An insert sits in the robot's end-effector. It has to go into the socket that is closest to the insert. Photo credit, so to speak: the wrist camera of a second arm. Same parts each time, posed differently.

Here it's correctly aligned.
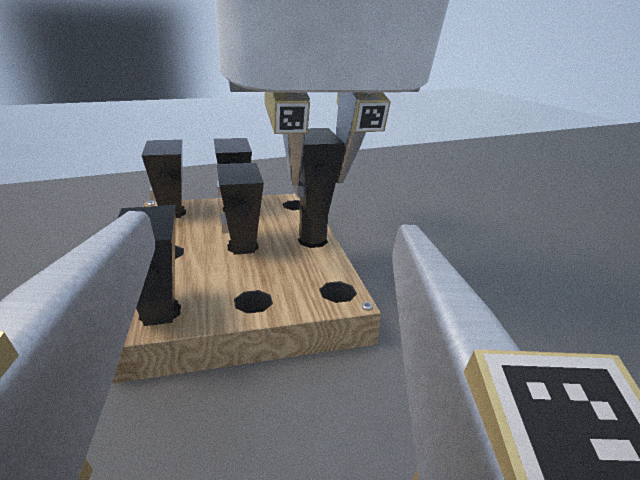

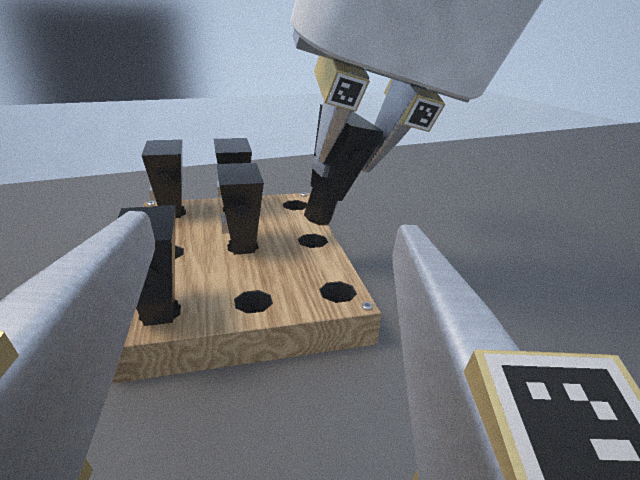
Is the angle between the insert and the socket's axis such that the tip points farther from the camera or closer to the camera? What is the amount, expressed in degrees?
0°
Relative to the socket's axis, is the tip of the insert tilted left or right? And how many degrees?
15° left
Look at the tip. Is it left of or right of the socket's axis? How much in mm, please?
2 mm right
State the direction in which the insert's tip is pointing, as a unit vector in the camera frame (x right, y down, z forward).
[-0.30, 0.84, 0.45]

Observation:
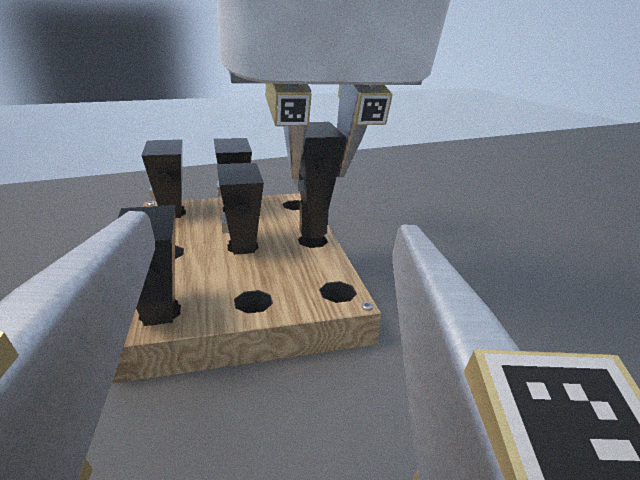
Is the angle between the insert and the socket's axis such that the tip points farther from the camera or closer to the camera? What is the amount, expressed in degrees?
0°
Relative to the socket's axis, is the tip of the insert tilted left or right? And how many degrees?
0°
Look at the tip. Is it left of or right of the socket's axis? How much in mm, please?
0 mm
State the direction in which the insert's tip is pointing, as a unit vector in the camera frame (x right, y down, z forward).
[-0.05, 0.88, 0.47]

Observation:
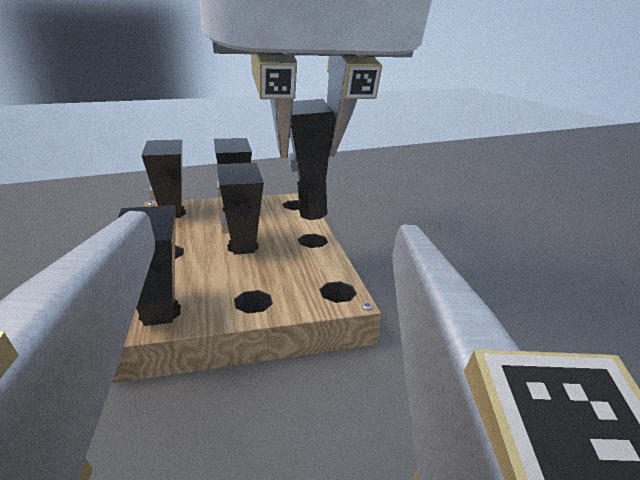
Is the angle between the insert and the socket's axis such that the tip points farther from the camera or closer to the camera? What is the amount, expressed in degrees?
1° farther
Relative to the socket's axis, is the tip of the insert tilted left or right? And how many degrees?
5° right
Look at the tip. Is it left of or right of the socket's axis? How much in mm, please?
0 mm
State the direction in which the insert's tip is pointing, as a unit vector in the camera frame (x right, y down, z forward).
[0.05, 0.87, 0.49]

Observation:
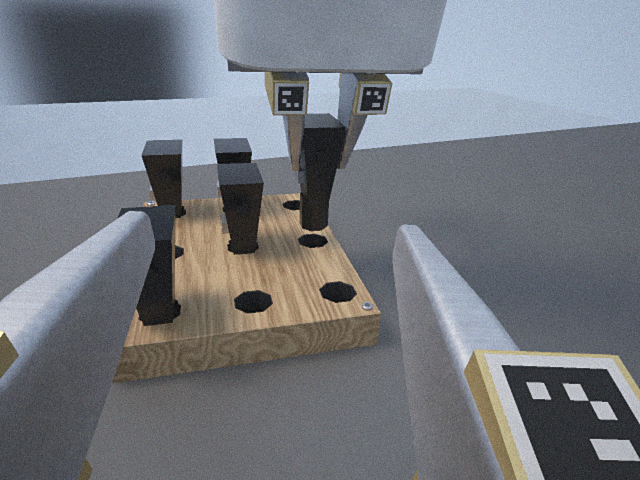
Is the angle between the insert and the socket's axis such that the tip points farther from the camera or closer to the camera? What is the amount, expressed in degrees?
0°
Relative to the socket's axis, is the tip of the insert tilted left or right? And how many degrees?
0°
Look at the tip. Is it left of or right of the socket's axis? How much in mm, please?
0 mm
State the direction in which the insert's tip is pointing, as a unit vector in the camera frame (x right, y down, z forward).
[-0.04, 0.88, 0.47]

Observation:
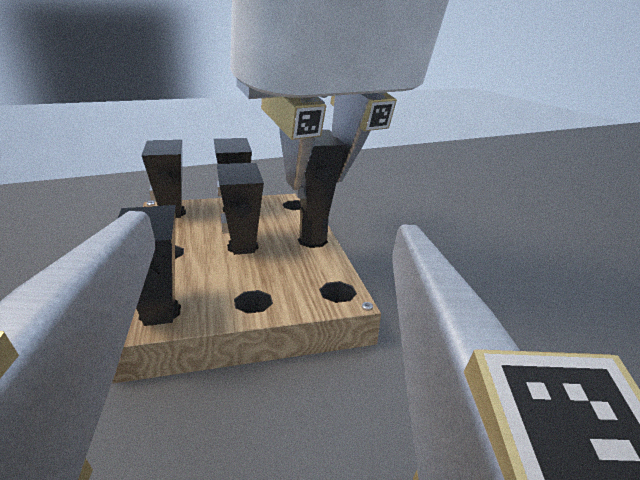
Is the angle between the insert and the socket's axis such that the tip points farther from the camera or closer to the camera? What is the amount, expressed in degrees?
0°
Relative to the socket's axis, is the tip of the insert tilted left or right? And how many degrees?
0°
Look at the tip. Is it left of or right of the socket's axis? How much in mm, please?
0 mm
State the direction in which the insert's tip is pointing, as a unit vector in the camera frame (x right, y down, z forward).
[-0.04, 0.88, 0.47]

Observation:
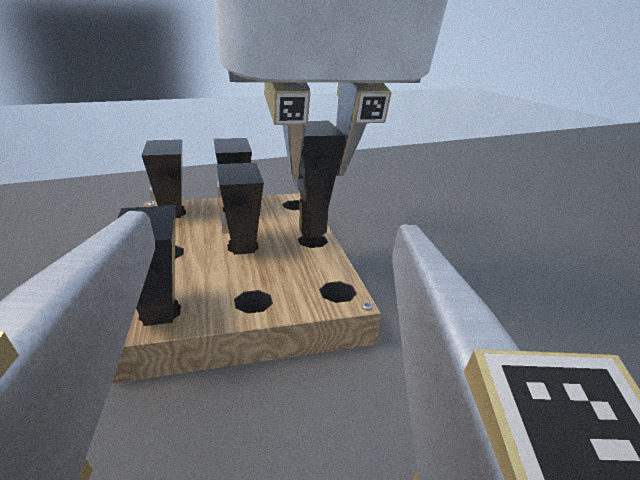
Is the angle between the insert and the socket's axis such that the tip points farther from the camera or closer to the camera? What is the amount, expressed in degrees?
0°
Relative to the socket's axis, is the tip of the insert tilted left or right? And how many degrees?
0°
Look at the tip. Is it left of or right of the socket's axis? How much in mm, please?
0 mm
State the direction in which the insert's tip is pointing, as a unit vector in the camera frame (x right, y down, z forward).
[-0.04, 0.88, 0.47]

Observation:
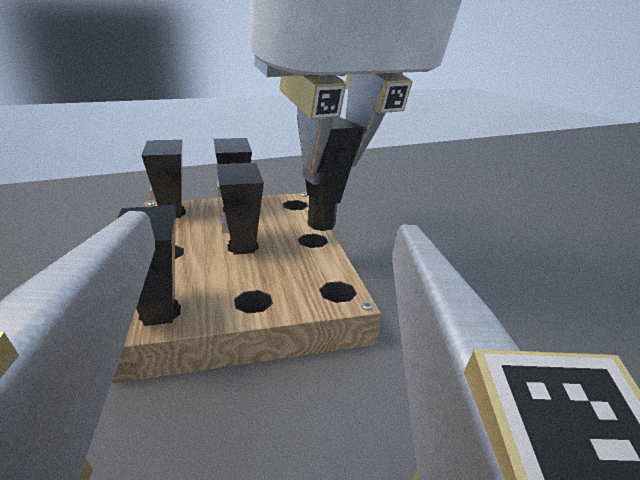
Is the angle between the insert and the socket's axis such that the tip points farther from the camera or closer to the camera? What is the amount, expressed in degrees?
0°
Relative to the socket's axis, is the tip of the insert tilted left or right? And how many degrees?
2° left
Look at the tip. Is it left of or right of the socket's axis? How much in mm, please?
5 mm right
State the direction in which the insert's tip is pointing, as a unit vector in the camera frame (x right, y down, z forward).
[-0.07, 0.88, 0.47]
